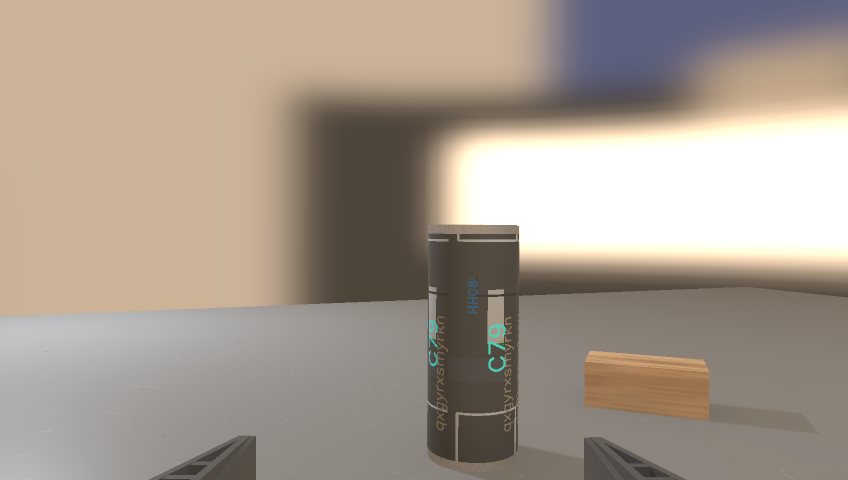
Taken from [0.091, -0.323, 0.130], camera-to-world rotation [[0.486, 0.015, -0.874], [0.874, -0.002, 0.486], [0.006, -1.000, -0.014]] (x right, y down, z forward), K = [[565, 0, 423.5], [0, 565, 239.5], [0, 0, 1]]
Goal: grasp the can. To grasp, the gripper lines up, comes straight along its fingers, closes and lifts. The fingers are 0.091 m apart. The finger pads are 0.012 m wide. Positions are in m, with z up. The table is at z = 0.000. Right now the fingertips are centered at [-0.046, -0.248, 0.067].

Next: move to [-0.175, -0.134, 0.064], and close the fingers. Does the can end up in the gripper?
Yes

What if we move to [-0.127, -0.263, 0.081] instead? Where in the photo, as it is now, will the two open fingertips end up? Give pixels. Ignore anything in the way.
[170, 355] and [403, 356]

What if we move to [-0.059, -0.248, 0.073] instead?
[246, 420] and [550, 422]
